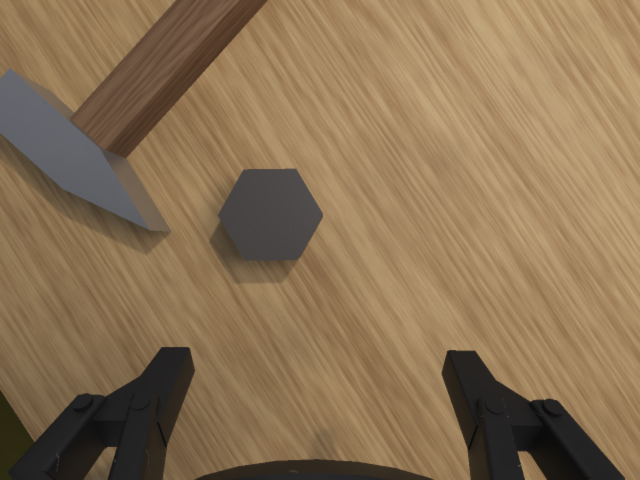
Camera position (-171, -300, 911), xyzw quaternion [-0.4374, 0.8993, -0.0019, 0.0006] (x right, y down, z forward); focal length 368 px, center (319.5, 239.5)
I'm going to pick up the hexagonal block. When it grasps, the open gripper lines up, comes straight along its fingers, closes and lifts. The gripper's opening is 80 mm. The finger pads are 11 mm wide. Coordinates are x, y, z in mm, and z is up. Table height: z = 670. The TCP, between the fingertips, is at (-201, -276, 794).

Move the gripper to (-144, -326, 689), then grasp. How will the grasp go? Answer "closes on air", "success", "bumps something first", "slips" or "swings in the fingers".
bumps something first

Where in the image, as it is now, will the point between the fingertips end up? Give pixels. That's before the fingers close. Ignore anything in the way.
(326, 180)

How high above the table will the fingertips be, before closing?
19 mm
